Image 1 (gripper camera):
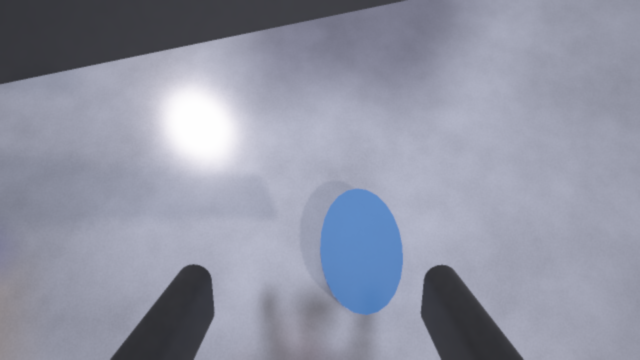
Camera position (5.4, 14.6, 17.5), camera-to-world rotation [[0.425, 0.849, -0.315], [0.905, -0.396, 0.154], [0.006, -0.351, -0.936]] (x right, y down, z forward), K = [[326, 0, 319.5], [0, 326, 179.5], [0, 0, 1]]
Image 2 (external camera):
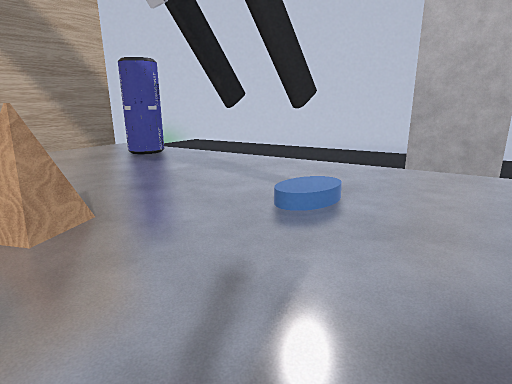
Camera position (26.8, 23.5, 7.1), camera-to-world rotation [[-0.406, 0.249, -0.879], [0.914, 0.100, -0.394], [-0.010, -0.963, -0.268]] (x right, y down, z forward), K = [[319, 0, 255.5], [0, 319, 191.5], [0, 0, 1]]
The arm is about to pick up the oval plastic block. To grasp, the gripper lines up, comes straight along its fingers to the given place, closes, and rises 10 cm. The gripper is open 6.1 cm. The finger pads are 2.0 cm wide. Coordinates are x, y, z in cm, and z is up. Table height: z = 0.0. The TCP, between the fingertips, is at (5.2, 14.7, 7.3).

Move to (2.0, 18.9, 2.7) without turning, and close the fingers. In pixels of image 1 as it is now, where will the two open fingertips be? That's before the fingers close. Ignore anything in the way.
(304, 192) and (431, 192)

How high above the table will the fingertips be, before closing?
2.7 cm

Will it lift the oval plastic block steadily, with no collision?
No

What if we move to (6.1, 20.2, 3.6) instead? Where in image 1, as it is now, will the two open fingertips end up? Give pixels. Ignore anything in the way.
(372, 258) and (518, 258)

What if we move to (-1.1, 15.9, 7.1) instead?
(192, 114) and (357, 114)
